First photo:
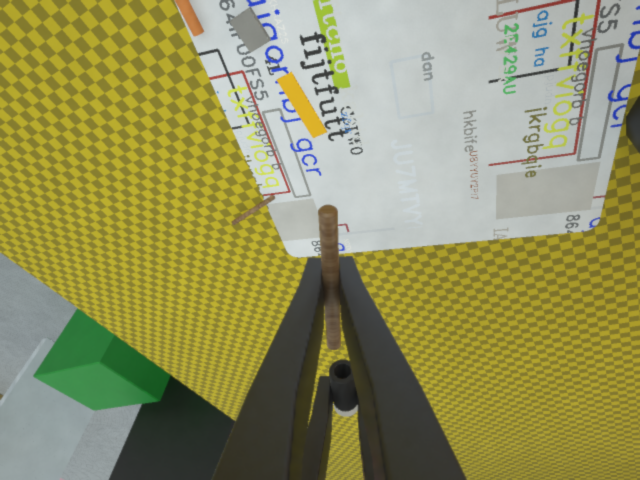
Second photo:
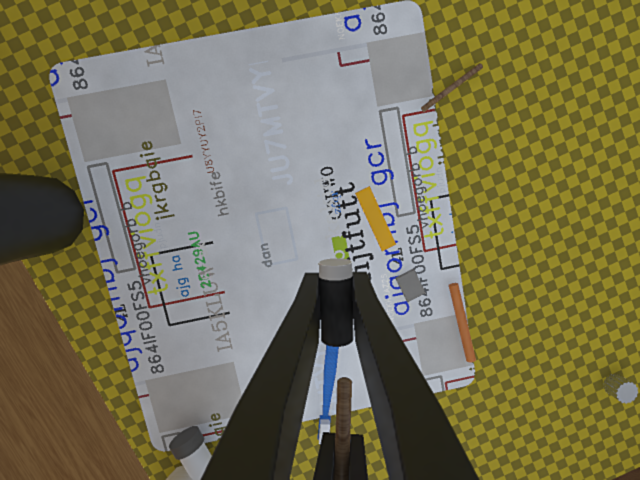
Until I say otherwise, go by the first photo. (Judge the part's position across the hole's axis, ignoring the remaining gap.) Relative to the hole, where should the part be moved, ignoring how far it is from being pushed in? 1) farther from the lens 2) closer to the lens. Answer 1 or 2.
2
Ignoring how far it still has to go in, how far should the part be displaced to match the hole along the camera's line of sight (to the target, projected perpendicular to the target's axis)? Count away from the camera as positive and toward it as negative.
-1.9 mm
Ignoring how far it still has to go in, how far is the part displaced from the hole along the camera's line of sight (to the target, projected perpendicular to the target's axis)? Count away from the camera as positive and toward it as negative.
+1.9 mm
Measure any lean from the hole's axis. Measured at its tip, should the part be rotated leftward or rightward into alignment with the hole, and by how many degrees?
Rightward, 3°
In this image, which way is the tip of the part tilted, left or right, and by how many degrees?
Left, 3 degrees
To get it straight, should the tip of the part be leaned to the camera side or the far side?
Lean it 2° to the camera side.
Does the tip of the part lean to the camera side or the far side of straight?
It leans to the far side, by 2°.
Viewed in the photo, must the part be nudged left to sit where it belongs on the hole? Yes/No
No
